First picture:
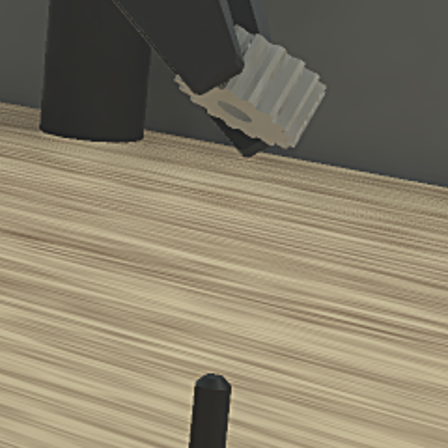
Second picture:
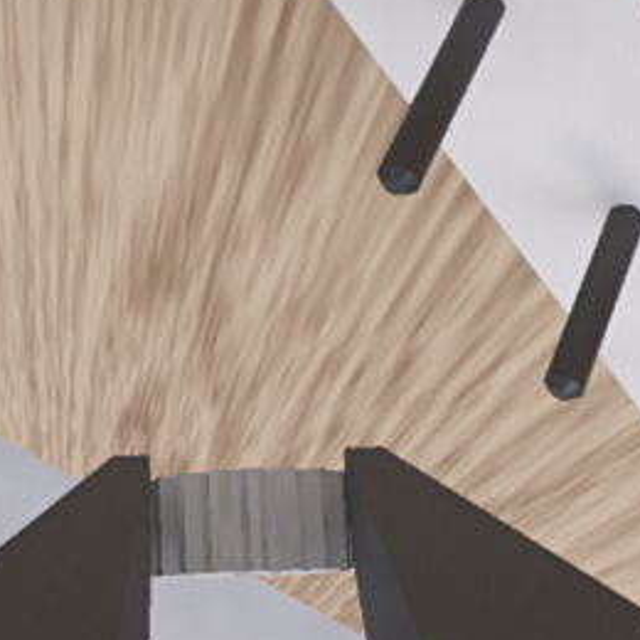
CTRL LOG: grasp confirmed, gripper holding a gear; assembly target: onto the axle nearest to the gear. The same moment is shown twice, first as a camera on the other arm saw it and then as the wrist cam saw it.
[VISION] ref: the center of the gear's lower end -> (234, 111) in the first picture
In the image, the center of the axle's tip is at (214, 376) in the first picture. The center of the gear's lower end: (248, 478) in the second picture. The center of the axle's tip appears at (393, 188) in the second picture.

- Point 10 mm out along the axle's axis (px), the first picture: (219, 321)
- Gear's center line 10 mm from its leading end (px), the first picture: (262, 64)
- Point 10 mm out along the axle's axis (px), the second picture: (366, 243)
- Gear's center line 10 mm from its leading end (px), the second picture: (252, 563)
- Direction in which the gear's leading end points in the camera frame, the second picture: [-0.03, -0.95, 0.31]
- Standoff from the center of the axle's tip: 47.3 mm
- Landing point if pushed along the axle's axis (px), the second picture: (394, 183)
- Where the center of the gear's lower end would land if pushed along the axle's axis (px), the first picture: (208, 374)
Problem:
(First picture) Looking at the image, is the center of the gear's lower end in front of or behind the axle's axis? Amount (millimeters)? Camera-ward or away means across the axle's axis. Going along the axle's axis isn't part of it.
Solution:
Behind, 0.5 mm
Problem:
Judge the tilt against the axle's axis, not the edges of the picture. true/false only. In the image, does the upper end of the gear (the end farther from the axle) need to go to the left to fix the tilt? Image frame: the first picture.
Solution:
true
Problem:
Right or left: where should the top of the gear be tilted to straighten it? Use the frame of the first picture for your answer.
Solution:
left
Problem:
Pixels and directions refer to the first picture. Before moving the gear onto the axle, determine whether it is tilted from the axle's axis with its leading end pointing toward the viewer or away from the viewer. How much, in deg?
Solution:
Toward, 21 degrees
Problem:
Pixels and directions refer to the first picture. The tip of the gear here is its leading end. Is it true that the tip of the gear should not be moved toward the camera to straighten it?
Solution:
Yes
